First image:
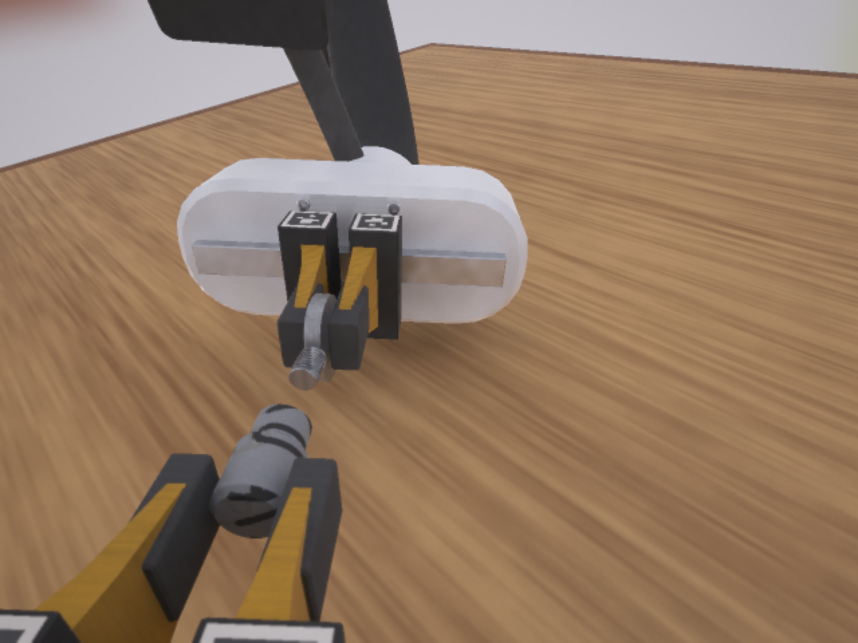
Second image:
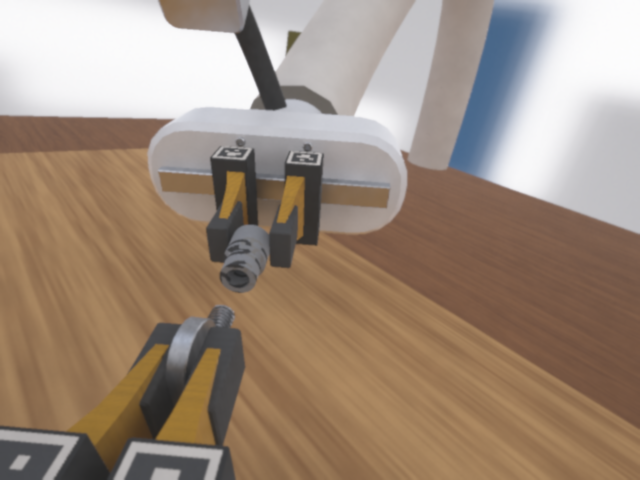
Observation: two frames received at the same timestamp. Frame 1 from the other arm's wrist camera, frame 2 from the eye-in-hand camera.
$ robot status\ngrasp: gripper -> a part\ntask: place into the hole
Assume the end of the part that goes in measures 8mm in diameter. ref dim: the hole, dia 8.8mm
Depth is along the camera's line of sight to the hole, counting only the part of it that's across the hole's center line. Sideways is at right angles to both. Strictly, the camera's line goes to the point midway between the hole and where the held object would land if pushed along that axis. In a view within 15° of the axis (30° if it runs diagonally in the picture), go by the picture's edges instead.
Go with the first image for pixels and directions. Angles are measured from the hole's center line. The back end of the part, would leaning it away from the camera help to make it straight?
Yes

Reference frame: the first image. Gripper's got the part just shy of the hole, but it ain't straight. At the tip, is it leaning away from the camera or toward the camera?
Away

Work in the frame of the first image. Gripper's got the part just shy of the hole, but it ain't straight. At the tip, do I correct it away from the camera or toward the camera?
Toward

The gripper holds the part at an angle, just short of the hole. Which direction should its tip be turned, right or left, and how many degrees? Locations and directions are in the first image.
Right, 4 degrees

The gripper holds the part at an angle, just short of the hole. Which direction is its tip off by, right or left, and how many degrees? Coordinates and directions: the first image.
Left, 4 degrees
